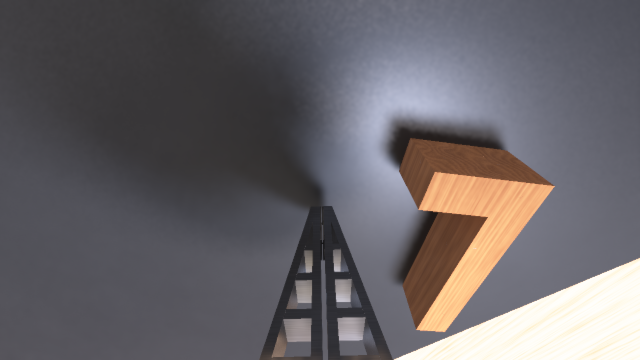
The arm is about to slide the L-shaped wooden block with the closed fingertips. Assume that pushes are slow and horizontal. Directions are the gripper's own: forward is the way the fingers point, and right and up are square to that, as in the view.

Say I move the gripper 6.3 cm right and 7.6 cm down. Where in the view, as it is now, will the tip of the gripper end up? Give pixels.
(427, 310)

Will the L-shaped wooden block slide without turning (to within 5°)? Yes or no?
No
